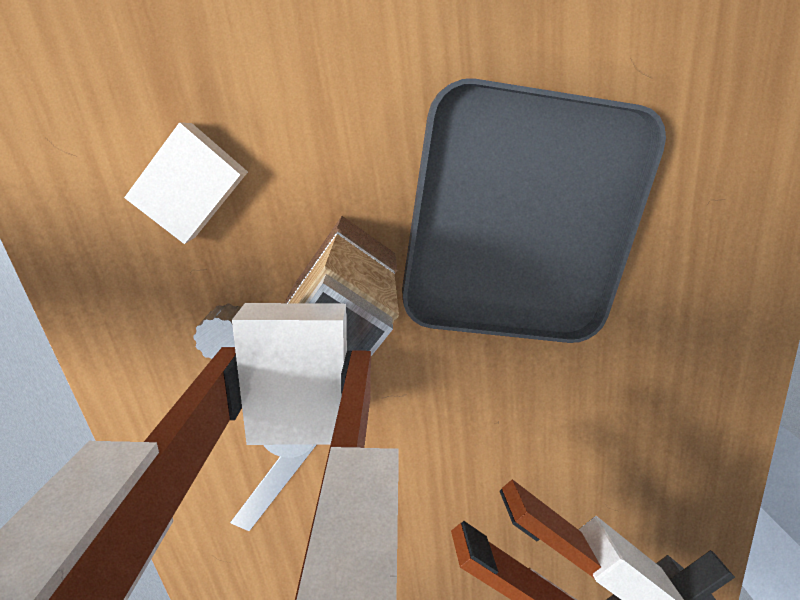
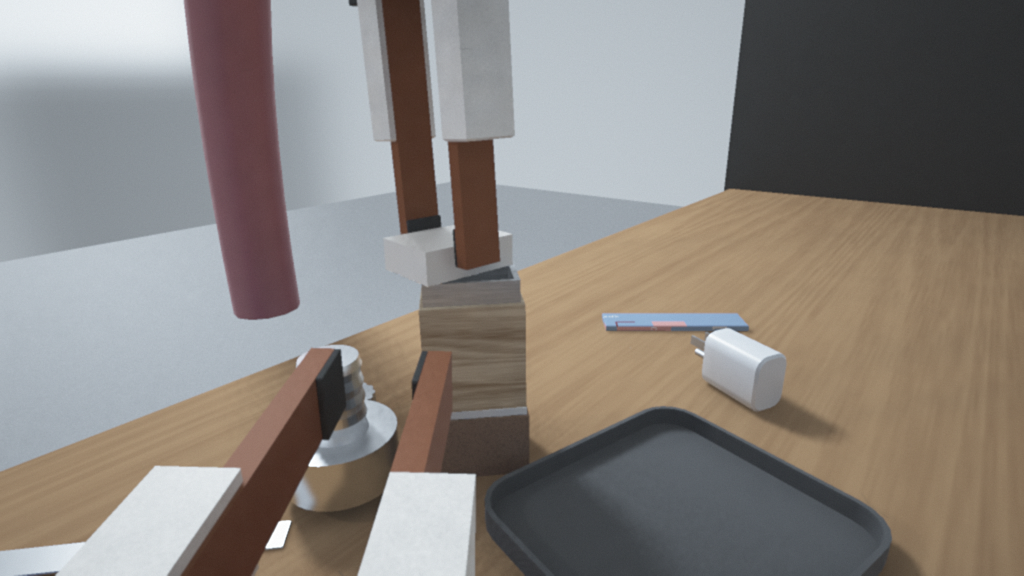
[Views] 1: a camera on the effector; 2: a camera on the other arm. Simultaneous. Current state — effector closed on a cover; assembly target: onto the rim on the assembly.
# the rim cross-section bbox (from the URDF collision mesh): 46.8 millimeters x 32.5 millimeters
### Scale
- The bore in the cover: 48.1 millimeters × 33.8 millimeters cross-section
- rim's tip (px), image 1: [324, 351]
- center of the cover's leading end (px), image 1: [299, 364]
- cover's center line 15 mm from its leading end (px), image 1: [292, 384]
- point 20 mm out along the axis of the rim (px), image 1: [318, 377]
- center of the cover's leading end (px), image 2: [449, 267]
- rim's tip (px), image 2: [469, 272]
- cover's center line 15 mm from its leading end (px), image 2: [448, 238]
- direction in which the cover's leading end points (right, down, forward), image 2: [0.01, 0.95, 0.32]
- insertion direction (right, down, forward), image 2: [0.01, 0.94, 0.33]
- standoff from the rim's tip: 1.4 mm
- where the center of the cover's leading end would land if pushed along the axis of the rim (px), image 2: [450, 269]
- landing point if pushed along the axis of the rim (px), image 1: [300, 362]

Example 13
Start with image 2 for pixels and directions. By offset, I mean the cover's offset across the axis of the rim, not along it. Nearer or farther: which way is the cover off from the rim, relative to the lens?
Farther

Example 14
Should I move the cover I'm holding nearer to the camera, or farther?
I should move it nearer.

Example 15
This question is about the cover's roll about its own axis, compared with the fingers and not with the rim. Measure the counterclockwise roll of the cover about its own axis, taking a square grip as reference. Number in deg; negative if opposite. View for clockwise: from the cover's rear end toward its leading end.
0.0

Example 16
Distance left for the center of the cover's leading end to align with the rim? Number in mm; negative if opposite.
-9.9

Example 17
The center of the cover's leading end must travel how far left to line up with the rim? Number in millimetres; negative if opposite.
-9.9

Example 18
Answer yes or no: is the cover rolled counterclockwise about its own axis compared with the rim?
yes
